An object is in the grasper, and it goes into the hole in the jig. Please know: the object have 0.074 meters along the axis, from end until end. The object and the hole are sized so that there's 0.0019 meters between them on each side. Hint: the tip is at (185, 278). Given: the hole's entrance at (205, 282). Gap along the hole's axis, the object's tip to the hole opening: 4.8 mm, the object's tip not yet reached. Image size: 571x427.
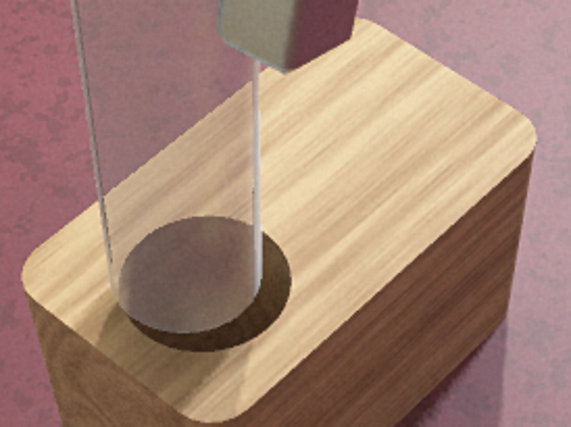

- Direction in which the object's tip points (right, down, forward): [-0.03, 0.54, 0.84]
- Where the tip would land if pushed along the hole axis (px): (188, 298)
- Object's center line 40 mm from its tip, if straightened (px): (158, 66)
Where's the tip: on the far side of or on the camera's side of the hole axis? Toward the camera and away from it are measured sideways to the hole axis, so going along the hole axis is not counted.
Camera's side
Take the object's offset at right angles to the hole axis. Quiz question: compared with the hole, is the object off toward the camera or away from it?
Toward it
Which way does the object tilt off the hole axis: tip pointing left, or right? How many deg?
Left, 2 degrees
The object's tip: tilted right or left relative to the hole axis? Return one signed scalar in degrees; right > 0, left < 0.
-2
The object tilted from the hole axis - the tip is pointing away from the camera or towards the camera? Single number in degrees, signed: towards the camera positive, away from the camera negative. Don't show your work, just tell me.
+2
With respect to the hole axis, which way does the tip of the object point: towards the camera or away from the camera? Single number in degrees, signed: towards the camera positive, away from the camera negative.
+2
